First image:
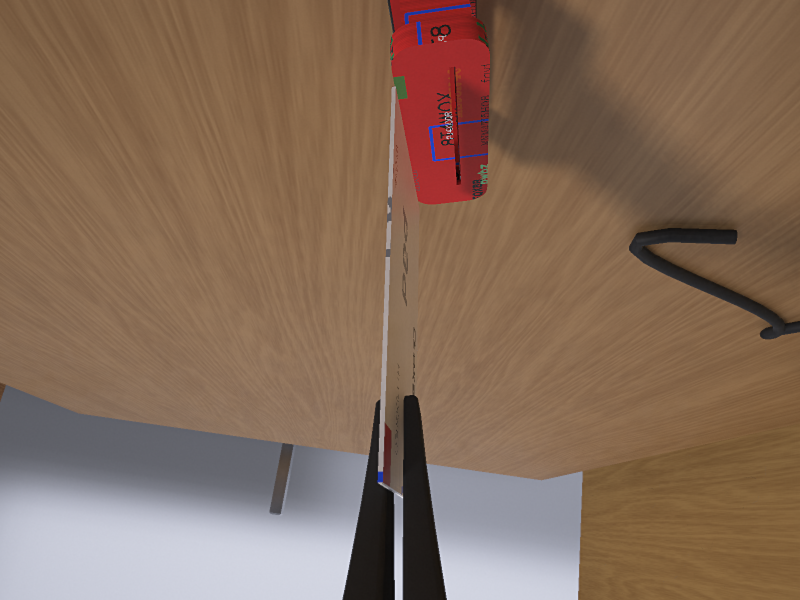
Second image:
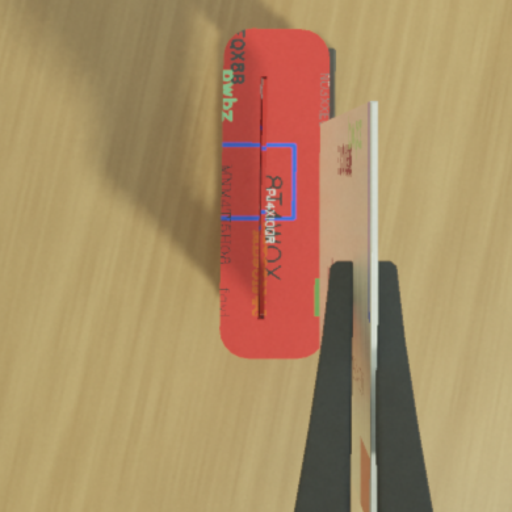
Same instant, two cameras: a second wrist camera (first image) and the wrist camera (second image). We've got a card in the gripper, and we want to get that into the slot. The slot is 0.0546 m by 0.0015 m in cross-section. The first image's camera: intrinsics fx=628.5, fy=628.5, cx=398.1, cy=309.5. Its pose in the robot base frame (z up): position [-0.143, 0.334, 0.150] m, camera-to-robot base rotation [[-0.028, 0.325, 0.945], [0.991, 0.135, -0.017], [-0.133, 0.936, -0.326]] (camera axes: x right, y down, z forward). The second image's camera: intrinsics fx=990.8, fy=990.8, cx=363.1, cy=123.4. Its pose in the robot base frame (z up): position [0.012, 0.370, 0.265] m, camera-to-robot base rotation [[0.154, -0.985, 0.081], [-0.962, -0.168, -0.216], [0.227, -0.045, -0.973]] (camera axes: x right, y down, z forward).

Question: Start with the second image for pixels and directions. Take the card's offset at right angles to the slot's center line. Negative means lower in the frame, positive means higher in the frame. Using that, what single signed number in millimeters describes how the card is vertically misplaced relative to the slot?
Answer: -11 mm
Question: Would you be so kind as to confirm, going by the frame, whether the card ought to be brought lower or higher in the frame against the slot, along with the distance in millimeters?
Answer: Higher, 11 mm
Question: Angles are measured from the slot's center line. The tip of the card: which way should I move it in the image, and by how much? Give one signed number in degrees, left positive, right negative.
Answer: -4.9°
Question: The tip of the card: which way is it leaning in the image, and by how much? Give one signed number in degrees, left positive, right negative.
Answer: 4.9°
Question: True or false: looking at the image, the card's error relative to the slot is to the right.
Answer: True
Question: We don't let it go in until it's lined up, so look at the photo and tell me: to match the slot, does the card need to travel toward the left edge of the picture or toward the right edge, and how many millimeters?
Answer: Toward the left edge, 13 mm
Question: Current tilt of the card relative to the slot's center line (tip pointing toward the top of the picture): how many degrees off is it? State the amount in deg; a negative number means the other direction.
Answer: 0.8
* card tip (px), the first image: (407, 156)
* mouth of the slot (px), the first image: (456, 134)
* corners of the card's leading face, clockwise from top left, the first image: (392, 90), (396, 90), (418, 205), (416, 205)
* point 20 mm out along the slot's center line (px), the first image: (462, 195)
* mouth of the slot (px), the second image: (262, 197)
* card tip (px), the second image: (321, 251)
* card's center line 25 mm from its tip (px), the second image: (331, 264)
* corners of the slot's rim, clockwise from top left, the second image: (260, 80), (267, 80), (264, 315), (257, 315)
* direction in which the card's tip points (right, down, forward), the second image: [-0.12, 0.03, 0.99]
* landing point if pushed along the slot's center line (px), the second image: (322, 246)
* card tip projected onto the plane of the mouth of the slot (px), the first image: (404, 116)
